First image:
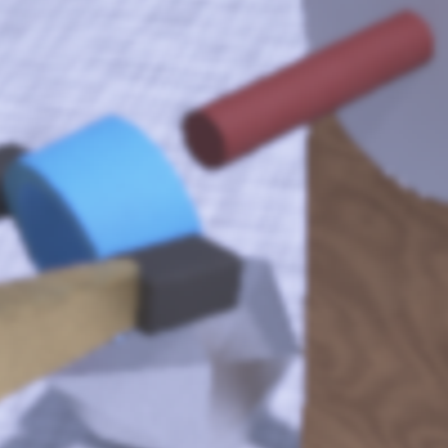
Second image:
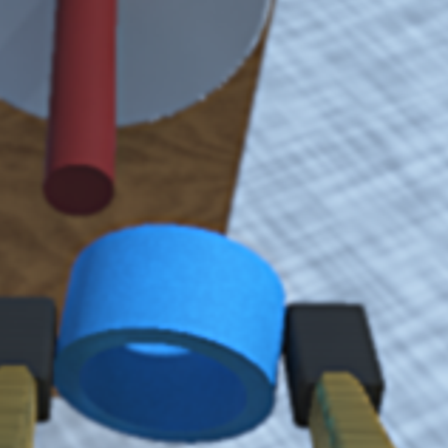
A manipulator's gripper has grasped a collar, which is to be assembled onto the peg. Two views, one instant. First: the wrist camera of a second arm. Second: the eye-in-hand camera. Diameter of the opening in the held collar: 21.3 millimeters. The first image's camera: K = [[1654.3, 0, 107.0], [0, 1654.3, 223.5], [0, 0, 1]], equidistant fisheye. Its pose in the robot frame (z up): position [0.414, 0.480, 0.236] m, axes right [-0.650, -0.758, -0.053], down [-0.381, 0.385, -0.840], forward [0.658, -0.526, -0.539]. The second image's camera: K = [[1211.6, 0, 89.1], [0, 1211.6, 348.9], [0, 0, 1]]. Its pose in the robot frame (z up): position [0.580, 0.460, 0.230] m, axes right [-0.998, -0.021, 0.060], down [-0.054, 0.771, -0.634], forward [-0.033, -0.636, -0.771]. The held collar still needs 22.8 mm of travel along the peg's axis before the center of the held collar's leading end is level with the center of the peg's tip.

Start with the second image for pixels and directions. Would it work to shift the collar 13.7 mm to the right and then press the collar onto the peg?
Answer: Not yet. That move goes the wrong way. Tilt the collar's rear end 8° to the right and 8° toward the viewer, pivoting on its leading end. Move the collar 13.7 mm to the left. Then push it straight on.
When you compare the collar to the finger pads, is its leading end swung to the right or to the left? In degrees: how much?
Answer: Right, 8°
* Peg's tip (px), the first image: (203, 141)
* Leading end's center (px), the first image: (150, 204)
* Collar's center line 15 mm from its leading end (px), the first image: (61, 252)
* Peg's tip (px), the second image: (78, 191)
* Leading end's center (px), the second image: (177, 291)
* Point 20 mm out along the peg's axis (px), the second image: (74, 292)
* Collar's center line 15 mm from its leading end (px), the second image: (162, 388)
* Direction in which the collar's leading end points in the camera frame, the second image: [0.16, -0.84, 0.52]
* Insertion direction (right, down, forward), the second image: [0.02, -0.77, 0.64]
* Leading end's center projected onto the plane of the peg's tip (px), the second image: (173, 173)
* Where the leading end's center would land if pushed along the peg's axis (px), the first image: (264, 146)
